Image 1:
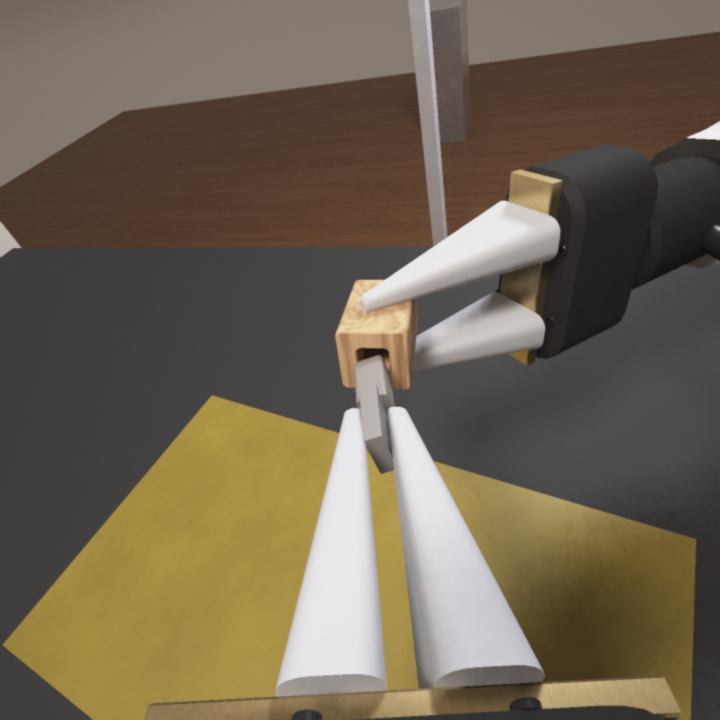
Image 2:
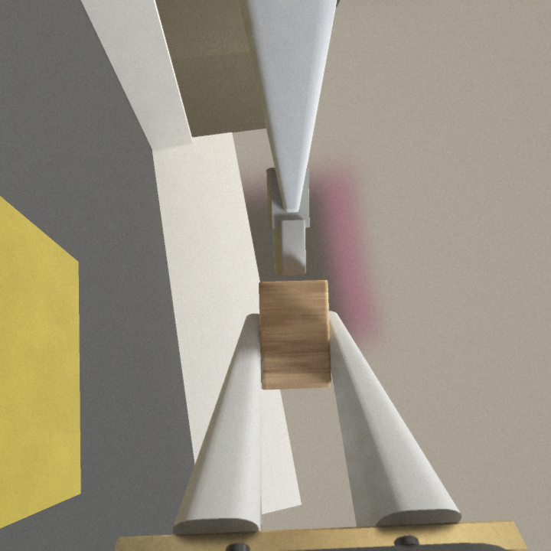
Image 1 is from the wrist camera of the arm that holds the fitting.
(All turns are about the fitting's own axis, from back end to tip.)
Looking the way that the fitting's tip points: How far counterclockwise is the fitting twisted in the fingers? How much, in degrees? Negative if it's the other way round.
21
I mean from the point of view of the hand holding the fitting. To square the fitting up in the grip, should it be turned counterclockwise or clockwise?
Clockwise
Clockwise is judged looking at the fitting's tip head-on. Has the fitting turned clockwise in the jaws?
Yes
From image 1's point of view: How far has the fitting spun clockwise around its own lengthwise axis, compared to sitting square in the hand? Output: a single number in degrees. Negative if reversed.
-21
